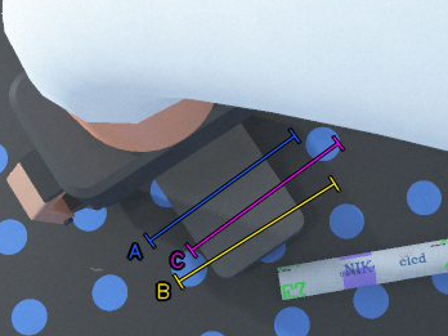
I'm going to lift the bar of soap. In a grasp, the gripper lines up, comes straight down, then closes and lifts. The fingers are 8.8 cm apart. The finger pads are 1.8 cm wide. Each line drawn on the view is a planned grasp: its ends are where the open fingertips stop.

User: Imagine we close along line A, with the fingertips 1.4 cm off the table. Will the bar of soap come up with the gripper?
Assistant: Yes.
